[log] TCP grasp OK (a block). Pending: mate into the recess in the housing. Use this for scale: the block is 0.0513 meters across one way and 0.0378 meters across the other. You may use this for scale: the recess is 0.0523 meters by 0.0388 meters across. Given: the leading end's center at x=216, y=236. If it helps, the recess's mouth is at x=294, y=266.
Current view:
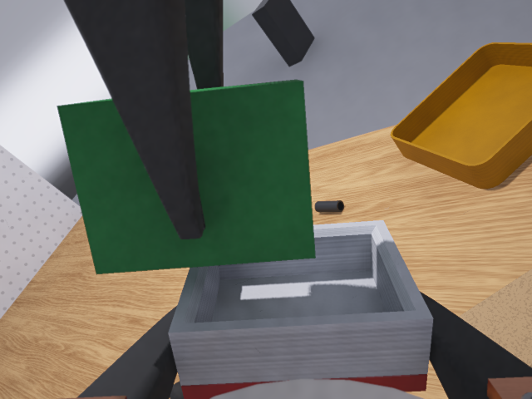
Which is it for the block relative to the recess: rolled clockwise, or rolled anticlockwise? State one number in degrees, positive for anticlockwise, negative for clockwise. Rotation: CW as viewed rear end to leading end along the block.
0

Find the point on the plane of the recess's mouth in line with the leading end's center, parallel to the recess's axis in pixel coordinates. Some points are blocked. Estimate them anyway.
x=222, y=275

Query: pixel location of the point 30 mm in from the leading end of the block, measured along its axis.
x=200, y=126

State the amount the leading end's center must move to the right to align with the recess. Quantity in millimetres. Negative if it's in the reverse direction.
21

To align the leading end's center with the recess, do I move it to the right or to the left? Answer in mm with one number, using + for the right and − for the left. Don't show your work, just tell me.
21

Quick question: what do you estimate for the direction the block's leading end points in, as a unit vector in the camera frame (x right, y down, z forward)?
[0.10, 0.95, 0.28]

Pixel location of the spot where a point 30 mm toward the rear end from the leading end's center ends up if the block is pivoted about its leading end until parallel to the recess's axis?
x=199, y=129

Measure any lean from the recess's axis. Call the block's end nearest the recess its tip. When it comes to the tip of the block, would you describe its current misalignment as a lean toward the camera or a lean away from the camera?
Toward

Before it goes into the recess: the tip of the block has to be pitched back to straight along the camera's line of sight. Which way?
Away from the lens

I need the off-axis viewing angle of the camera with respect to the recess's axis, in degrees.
56 degrees
